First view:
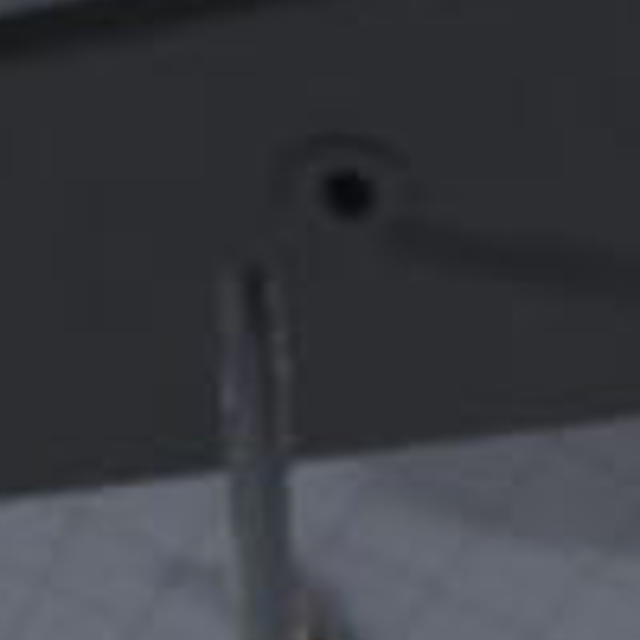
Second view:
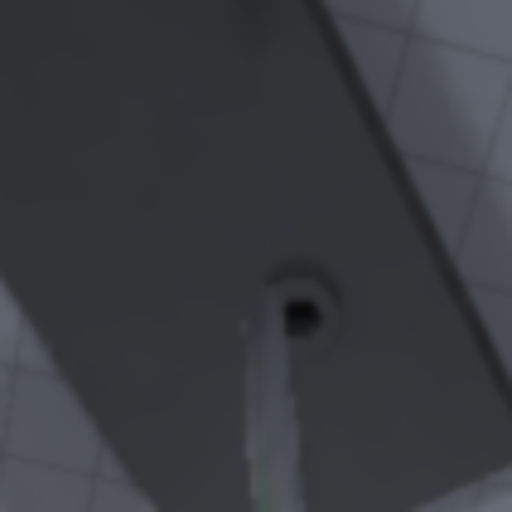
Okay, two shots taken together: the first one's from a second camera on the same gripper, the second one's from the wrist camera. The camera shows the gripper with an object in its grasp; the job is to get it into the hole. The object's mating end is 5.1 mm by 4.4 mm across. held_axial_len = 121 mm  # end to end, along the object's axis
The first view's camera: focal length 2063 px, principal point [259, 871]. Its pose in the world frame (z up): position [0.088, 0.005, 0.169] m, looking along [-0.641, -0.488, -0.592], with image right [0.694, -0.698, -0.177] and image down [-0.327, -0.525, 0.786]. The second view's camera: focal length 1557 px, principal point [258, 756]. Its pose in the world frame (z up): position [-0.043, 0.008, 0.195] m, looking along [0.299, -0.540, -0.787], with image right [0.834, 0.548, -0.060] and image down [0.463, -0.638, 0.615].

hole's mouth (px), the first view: [348, 196]
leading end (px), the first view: [248, 288]
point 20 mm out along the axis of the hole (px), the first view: [311, 337]
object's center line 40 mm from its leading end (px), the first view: [269, 595]
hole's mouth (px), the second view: [300, 319]
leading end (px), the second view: [262, 302]
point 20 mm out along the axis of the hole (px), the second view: [294, 389]
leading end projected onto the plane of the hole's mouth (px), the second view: [267, 267]
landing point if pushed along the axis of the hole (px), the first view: [270, 214]
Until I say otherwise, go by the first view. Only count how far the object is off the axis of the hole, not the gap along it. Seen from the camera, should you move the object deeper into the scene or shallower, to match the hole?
Shallower
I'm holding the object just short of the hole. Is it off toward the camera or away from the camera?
It's off away from the camera.
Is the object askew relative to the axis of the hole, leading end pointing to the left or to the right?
left
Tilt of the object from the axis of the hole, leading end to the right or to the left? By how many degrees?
left, 11.6°
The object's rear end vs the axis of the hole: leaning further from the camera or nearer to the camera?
nearer
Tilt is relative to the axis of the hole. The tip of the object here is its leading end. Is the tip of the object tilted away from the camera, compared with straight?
Yes
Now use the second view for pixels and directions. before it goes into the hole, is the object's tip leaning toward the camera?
yes
